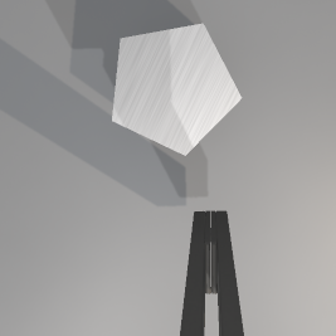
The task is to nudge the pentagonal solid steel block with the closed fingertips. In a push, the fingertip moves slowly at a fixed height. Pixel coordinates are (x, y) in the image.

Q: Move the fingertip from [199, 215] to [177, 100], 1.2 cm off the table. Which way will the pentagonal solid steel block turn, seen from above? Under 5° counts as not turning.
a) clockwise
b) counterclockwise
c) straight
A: c
